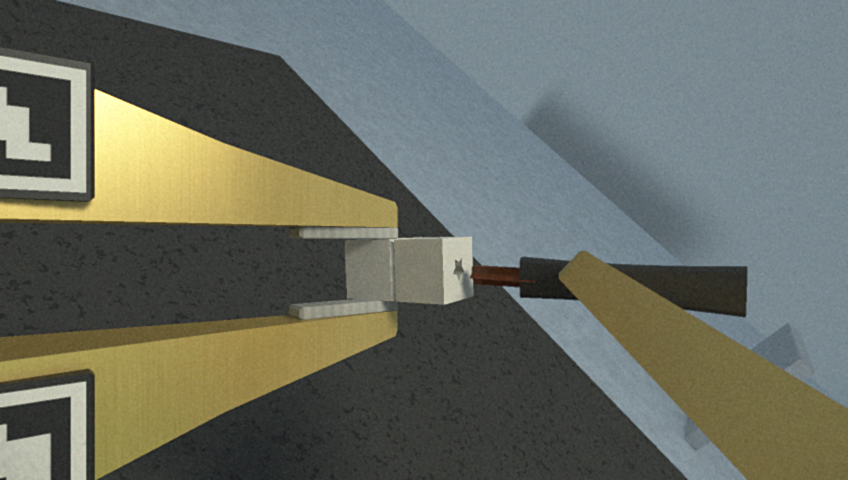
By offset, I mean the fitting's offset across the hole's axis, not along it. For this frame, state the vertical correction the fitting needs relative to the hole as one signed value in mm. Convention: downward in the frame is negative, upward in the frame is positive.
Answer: +1 mm
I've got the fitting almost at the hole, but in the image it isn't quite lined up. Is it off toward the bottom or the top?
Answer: bottom
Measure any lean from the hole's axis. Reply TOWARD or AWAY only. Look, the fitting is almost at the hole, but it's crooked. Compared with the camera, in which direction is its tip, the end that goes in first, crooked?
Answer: TOWARD
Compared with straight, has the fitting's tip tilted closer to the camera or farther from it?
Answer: Closer to the camera.
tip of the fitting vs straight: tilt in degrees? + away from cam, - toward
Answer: -2°
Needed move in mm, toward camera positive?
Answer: 2 mm
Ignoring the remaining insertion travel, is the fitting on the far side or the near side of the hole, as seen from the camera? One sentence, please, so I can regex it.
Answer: It is on the far side.
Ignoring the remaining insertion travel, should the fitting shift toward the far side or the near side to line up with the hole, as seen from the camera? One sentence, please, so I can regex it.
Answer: It should shift toward the near side.
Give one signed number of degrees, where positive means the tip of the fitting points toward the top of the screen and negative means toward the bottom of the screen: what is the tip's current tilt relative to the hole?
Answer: 2
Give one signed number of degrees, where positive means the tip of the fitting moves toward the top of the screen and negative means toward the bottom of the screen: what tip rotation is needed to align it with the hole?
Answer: -2
